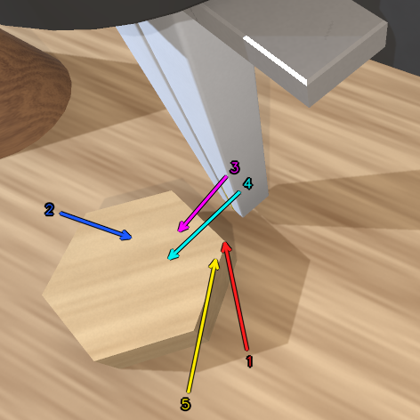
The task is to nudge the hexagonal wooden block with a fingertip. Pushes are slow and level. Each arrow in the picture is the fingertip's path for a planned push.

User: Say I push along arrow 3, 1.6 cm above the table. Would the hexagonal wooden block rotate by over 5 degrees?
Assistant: No
